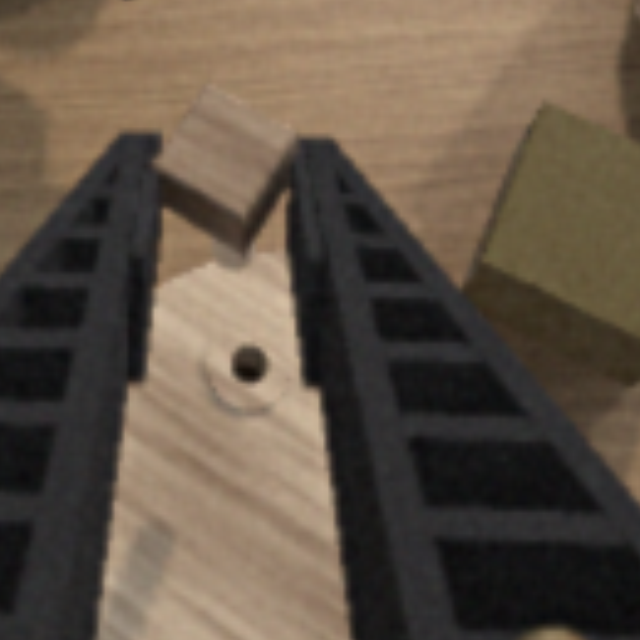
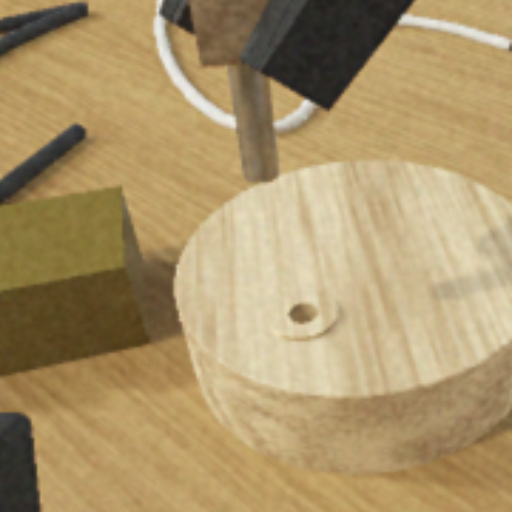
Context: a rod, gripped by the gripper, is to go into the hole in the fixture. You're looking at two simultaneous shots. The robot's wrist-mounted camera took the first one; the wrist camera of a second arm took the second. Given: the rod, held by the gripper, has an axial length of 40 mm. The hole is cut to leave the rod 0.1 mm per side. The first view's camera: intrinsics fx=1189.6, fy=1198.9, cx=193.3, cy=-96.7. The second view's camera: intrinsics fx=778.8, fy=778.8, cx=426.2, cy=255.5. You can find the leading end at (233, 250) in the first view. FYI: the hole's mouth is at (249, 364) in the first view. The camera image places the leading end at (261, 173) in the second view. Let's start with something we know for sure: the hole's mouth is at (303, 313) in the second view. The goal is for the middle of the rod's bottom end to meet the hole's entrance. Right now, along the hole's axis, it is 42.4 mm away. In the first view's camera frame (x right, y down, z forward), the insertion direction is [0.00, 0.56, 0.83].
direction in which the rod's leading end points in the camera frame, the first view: [0.06, 0.57, 0.82]
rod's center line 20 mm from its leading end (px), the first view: (229, 203)
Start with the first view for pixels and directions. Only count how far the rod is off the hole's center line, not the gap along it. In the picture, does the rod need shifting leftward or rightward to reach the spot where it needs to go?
It needs shifting rightward.
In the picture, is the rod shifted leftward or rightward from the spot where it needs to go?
It's shifted leftward.
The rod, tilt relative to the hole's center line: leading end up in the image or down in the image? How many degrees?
1 deg down
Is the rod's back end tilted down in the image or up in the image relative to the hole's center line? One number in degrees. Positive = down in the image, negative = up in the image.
-1
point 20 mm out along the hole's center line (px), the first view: (253, 336)
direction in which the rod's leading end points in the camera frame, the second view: [-0.03, 0.75, 0.67]
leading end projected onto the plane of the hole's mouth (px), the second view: (288, 338)
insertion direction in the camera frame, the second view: [0.00, 0.78, 0.63]
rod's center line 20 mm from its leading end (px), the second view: (248, 74)
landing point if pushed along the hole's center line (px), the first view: (227, 322)
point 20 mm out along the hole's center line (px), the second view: (293, 242)
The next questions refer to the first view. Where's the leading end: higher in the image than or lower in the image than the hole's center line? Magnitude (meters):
0.007 m higher
